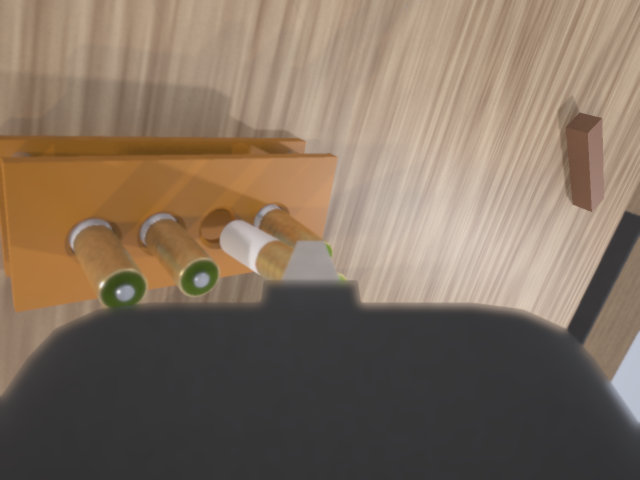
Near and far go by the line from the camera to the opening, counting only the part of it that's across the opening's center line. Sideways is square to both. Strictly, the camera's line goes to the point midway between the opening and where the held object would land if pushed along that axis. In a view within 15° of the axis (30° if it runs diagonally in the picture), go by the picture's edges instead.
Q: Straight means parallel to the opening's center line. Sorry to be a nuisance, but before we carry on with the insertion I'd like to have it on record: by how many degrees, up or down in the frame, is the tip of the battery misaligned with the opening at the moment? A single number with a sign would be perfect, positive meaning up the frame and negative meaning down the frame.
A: -6°

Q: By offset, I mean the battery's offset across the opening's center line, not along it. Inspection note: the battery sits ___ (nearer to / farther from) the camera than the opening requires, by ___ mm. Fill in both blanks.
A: Farther from, 2.7 mm

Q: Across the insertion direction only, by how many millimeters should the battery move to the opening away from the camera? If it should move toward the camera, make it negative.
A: -2.7 mm
